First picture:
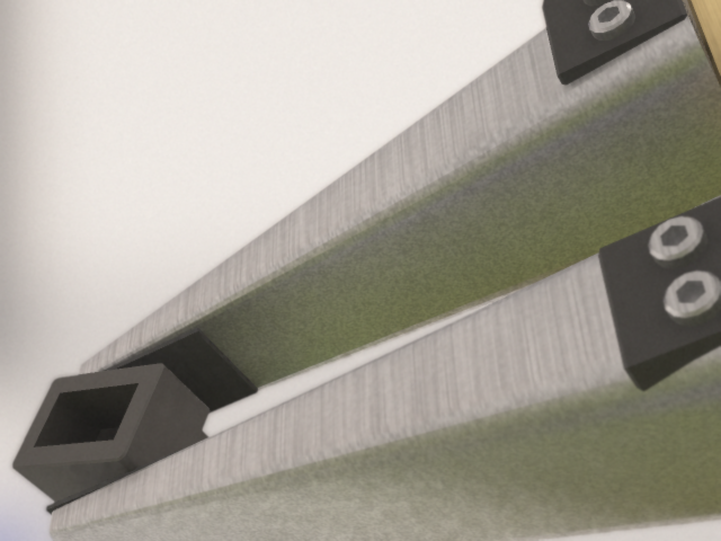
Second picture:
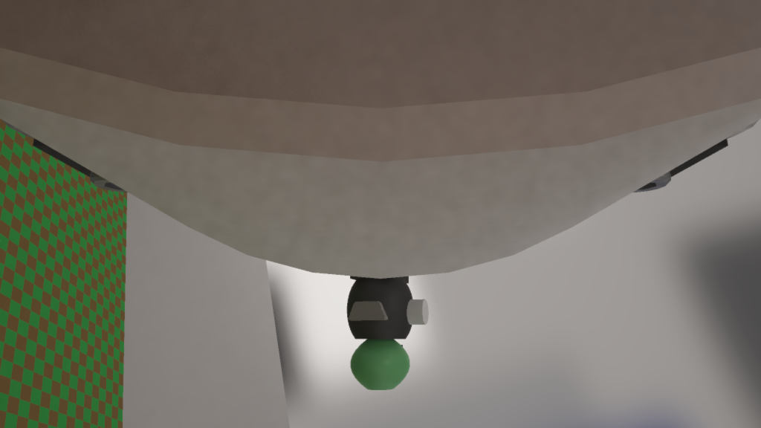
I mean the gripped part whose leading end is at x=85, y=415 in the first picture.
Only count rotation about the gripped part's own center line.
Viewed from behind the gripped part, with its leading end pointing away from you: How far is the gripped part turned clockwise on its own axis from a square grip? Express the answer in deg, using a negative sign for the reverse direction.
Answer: -19
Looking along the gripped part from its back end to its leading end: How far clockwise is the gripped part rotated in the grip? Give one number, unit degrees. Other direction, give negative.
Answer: -19
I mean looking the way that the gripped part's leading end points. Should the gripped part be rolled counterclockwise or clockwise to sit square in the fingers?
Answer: clockwise
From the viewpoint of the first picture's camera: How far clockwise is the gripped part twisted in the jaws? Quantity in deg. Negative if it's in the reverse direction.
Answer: 19
